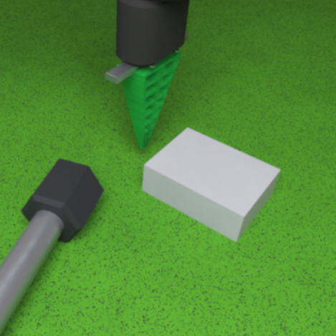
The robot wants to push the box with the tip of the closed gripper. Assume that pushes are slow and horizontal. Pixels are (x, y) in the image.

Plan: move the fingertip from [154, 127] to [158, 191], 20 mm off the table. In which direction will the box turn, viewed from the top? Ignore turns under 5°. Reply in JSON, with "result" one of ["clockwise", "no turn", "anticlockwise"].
{"result": "anticlockwise"}
